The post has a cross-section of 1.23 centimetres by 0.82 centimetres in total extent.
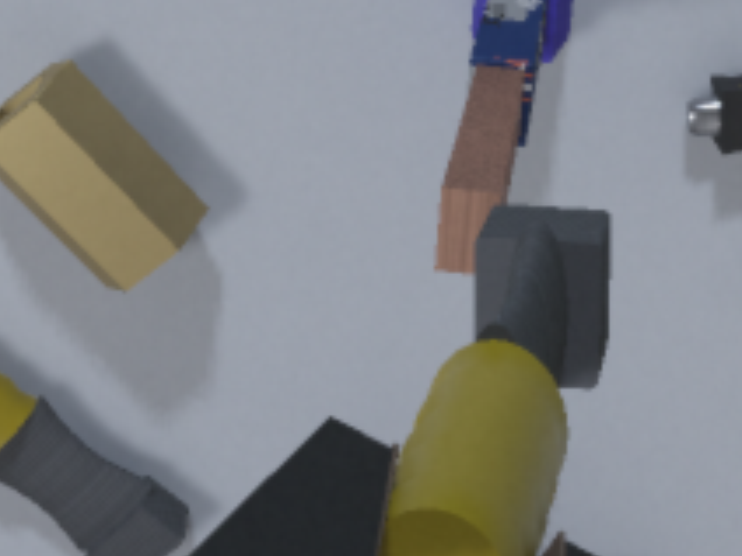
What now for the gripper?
Swing the grasped part's back end 5 degrees right, pivoting on its leading end. Roll it 5 degrees clockwise, as seen from its back end. Shift the grasped part 12.0 mm left and 0.6 mm to the near side. Then slide it straight on.

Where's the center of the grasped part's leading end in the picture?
(550, 277)

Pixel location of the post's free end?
(467, 232)

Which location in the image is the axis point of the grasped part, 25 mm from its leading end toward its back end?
(522, 354)

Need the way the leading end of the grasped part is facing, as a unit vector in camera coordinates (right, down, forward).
[0.11, -0.43, 0.90]

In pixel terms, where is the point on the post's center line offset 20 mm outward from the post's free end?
(454, 288)

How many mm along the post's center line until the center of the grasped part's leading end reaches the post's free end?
9.3 mm

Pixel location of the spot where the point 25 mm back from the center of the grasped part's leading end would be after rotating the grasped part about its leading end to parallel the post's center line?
(542, 356)

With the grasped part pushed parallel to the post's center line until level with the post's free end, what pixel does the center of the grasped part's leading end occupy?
(553, 251)

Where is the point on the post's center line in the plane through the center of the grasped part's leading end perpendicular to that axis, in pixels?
(461, 257)
